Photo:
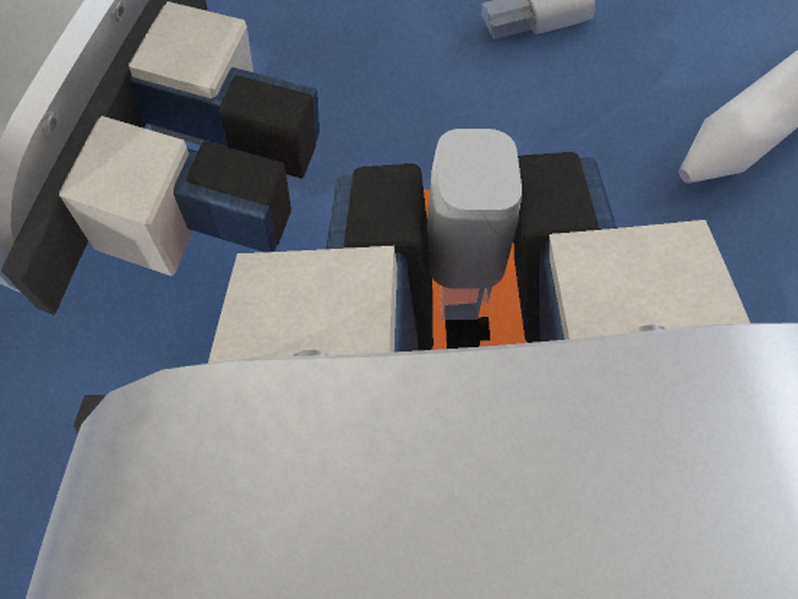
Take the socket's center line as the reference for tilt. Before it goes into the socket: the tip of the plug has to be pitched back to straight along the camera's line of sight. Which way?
Away from the lens
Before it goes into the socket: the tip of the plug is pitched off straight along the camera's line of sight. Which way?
Toward the lens
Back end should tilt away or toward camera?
toward
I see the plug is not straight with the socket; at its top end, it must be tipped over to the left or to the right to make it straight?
It must be tipped to the left.
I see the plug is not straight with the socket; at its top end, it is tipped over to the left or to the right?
It is tipped to the right.
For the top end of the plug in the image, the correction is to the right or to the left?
left
